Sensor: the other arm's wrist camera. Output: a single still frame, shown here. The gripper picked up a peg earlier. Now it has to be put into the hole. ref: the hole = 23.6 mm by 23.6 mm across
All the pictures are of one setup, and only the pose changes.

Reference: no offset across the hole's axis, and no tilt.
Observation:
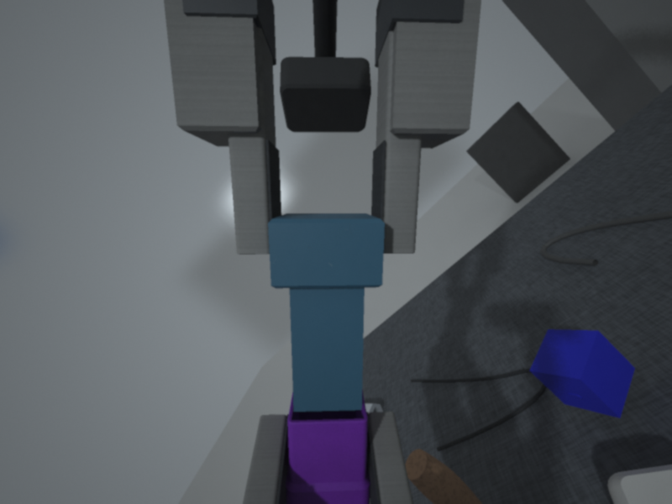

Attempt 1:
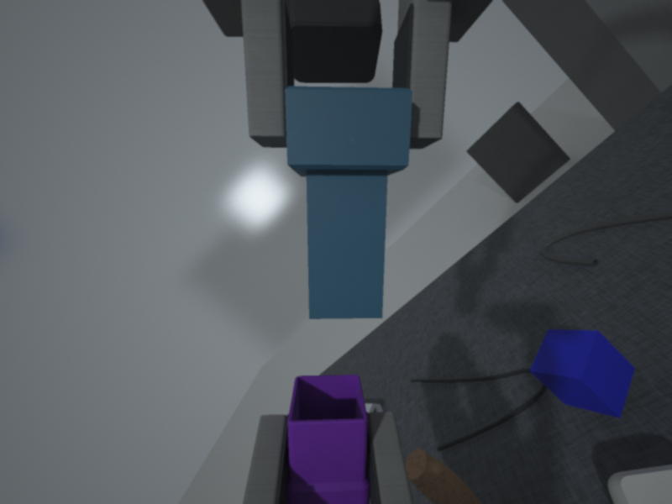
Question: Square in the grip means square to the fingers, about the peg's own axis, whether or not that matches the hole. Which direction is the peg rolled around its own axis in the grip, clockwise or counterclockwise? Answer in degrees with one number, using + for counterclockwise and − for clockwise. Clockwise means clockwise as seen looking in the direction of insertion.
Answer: 0.0
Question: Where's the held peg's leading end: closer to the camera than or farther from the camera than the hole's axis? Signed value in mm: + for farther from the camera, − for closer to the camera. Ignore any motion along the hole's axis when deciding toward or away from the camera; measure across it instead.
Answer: -0.2
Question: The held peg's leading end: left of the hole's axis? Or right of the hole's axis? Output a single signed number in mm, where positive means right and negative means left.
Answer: 5.6
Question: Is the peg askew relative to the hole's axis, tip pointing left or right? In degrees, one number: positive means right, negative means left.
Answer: 0.0
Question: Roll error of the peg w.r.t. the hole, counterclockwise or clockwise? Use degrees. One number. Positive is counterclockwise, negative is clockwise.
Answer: 0.0
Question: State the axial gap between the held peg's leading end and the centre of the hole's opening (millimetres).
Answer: 34.6

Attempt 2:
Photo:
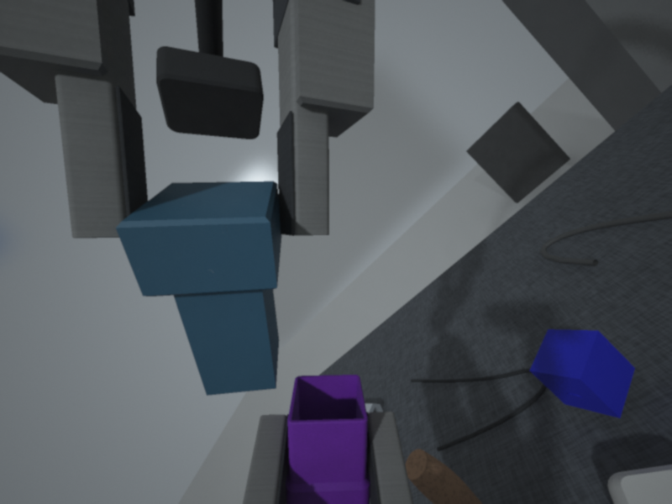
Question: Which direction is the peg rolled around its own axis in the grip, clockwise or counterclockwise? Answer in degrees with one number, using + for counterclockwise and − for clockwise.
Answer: -12.7
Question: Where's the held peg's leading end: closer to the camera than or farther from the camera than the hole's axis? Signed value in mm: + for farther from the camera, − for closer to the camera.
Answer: 7.1
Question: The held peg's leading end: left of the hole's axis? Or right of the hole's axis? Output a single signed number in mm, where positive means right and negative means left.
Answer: -28.3
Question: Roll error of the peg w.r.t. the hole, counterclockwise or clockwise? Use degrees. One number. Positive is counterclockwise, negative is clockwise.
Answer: 5.2
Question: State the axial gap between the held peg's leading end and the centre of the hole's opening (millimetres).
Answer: 11.3
